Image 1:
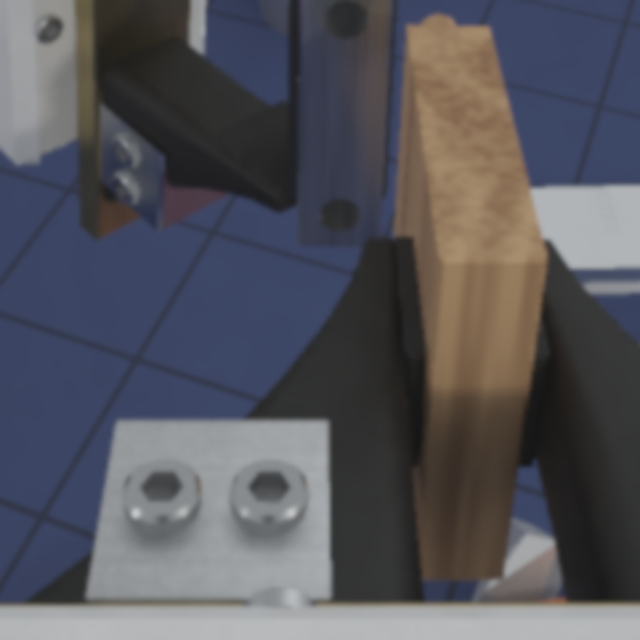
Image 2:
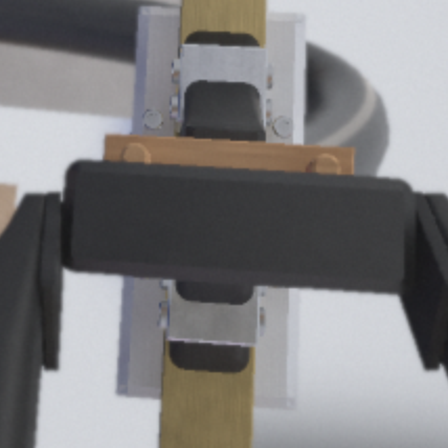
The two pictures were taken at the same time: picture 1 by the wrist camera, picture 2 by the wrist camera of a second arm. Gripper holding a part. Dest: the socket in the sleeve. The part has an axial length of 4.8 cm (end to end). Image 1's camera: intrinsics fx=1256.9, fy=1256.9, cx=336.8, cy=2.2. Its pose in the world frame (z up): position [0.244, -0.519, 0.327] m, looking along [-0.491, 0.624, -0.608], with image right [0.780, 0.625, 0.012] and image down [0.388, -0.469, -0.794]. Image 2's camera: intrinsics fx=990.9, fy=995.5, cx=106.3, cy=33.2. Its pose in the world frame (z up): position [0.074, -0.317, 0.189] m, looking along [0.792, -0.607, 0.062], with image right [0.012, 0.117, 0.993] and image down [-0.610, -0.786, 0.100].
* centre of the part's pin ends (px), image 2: (229, 162)

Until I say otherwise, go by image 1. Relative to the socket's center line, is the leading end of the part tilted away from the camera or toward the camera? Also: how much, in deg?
0°
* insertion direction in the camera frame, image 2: [-0.07, -0.23, -0.97]

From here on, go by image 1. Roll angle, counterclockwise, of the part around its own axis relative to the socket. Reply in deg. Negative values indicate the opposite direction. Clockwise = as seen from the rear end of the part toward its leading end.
0
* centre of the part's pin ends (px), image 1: (429, 131)
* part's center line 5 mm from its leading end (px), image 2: (228, 165)

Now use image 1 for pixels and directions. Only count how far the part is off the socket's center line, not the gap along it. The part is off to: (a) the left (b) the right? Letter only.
b
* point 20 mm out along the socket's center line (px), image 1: (347, 223)
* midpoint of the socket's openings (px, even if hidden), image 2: (225, 232)
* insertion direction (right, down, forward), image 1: [-0.02, -0.48, 0.88]
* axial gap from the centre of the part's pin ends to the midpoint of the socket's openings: 0.0024 m
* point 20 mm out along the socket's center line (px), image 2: (220, 236)
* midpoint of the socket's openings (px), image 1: (342, 122)
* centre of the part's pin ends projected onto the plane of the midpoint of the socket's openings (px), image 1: (427, 121)
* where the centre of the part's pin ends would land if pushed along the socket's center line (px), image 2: (230, 160)
